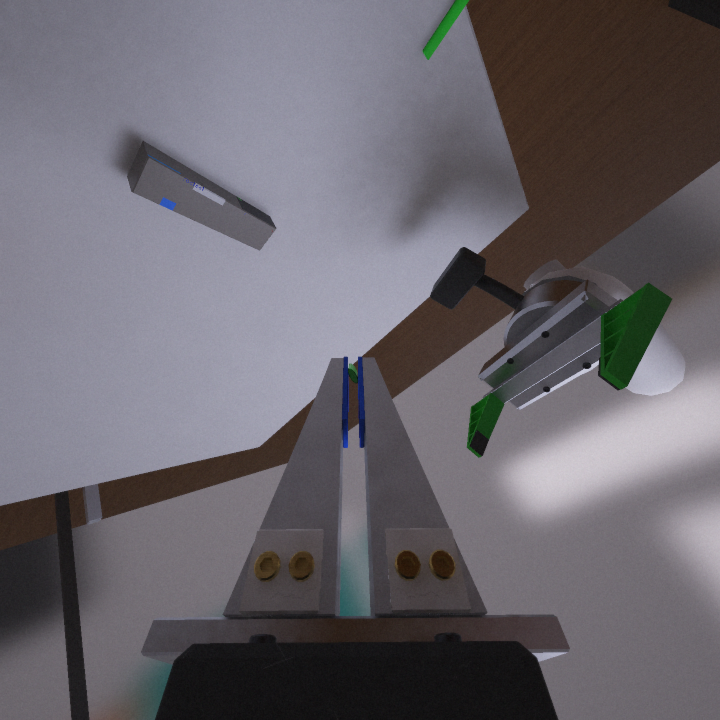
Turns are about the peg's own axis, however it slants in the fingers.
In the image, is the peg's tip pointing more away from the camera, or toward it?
away

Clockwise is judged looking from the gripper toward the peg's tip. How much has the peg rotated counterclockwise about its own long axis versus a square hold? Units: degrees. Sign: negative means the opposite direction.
29

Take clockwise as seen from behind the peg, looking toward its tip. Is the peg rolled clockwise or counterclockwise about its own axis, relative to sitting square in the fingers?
counterclockwise

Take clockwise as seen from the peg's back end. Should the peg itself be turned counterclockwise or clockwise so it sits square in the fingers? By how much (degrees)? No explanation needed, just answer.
clockwise, 29 degrees

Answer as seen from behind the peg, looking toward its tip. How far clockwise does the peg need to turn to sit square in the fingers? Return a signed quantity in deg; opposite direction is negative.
29
